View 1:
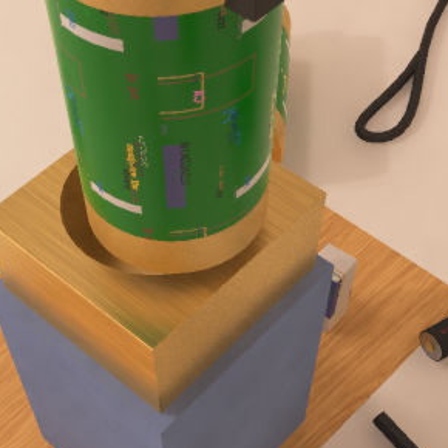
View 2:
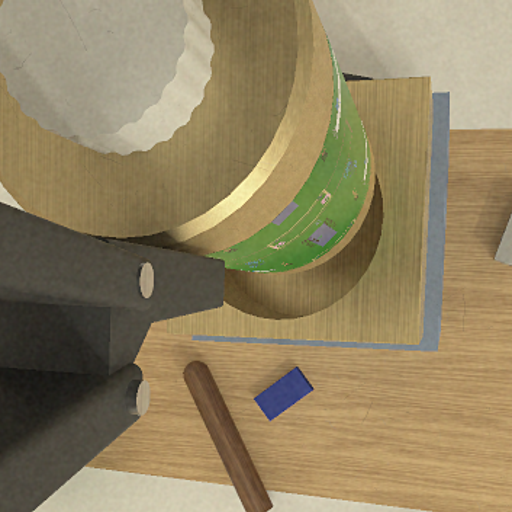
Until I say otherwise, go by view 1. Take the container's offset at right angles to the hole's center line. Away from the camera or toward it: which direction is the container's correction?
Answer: Away from the camera.
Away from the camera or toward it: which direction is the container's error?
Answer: Toward the camera.
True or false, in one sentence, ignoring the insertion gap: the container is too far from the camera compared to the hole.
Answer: False, it is not too far from the camera.
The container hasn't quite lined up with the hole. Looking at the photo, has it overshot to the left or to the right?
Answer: It has overshot to the right.
